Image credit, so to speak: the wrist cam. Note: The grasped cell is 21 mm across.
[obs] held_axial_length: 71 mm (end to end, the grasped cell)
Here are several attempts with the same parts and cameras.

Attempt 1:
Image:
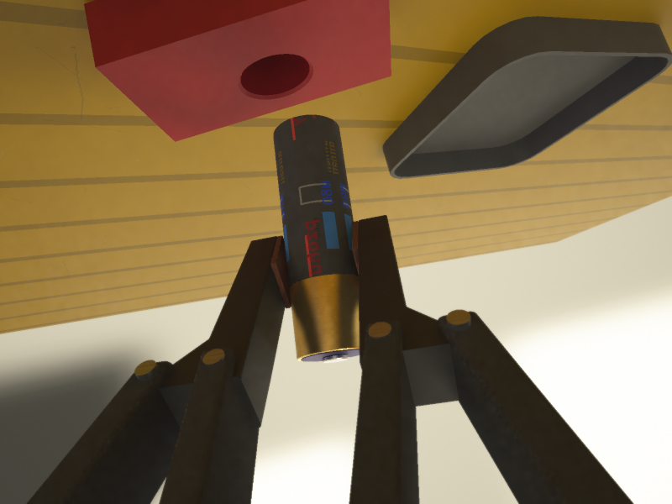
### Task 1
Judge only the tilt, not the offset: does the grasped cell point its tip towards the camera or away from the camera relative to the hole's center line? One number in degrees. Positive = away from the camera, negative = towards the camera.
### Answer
6

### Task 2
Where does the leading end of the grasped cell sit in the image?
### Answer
(306, 132)

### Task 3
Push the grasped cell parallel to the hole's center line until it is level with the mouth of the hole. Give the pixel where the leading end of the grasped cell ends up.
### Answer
(288, 66)

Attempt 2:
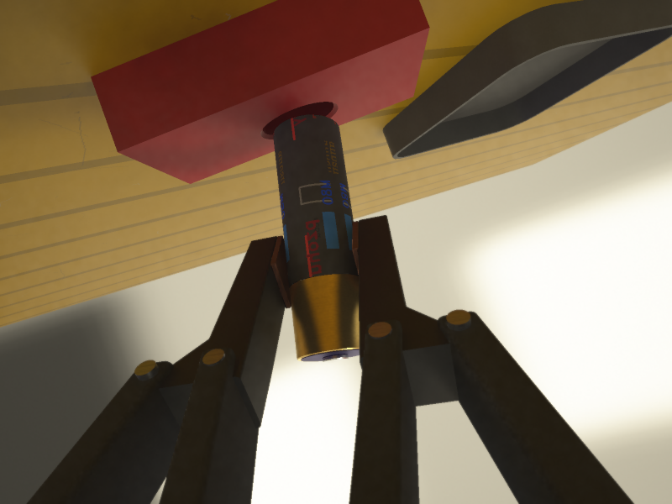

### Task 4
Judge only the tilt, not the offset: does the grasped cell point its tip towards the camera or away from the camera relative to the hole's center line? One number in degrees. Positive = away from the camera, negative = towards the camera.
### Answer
16

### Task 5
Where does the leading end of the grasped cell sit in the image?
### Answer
(306, 132)

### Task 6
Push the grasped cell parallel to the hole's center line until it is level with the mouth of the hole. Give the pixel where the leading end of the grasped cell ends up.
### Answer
(302, 122)

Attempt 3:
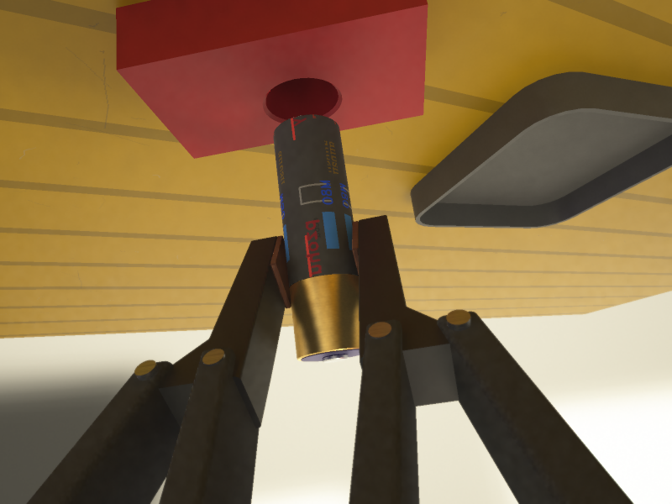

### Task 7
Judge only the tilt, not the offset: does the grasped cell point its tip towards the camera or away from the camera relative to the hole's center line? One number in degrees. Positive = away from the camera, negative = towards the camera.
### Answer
0

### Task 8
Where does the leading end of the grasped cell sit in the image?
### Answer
(306, 132)

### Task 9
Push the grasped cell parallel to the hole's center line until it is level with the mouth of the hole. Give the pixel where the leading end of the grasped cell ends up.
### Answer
(302, 103)

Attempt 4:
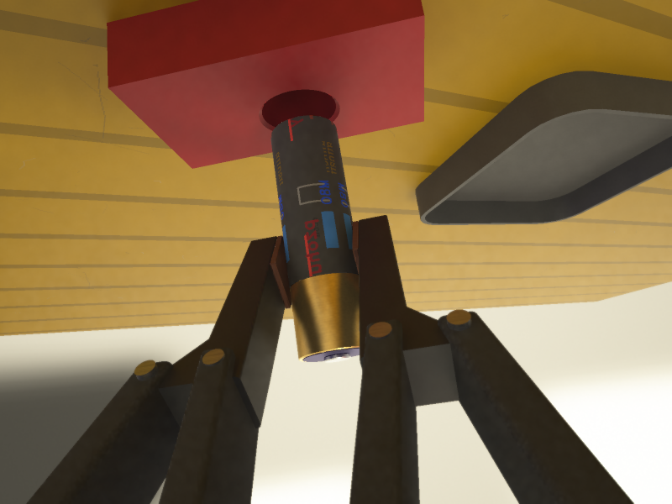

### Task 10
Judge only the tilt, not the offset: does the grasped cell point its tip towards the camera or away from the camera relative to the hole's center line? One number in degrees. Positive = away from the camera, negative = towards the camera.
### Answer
2

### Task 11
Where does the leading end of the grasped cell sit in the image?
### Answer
(303, 133)

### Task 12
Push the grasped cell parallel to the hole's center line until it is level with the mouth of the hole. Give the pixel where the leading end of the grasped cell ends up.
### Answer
(301, 117)
